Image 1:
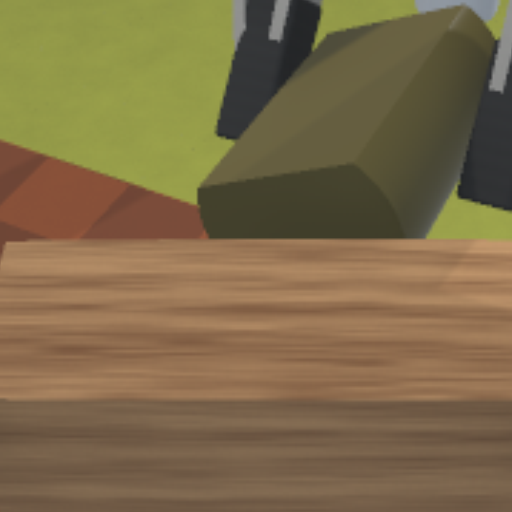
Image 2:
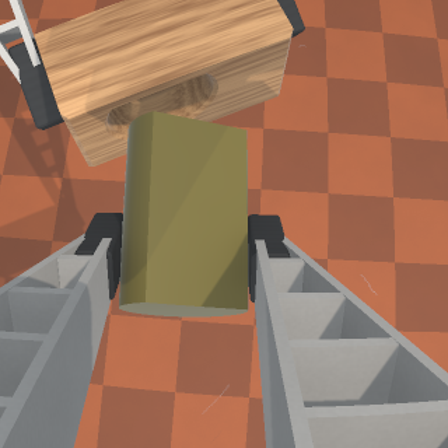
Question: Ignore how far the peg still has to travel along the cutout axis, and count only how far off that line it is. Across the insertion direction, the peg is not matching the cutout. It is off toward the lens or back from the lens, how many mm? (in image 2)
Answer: Toward the lens, 4.4 mm.
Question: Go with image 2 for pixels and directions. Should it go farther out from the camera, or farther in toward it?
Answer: Farther out from the camera, 4.4 mm.
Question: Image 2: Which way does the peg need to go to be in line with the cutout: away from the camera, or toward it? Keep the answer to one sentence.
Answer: It needs to go away from the camera.
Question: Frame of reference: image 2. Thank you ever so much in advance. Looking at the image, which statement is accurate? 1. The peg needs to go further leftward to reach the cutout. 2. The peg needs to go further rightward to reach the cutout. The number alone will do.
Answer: 1
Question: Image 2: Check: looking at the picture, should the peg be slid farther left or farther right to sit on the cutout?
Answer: Farther left
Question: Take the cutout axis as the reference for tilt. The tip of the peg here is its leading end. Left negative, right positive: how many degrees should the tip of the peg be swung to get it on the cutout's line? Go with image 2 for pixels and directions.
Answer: -23.1°
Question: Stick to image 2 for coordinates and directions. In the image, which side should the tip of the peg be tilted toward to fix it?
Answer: Left
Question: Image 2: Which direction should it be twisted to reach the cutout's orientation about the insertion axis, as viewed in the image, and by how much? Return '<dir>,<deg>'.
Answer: counterclockwise,25.3
